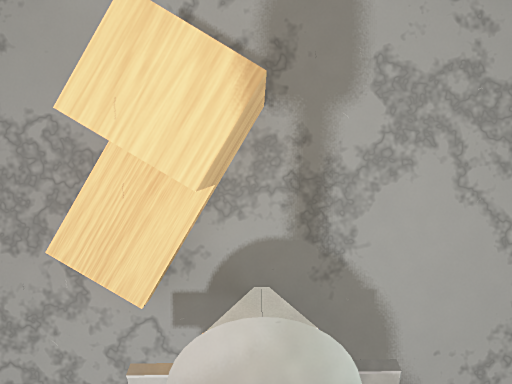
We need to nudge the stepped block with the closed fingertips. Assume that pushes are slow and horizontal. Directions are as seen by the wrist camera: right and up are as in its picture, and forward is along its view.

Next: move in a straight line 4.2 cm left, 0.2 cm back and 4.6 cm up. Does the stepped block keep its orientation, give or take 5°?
No

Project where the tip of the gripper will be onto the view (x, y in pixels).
[165, 194]
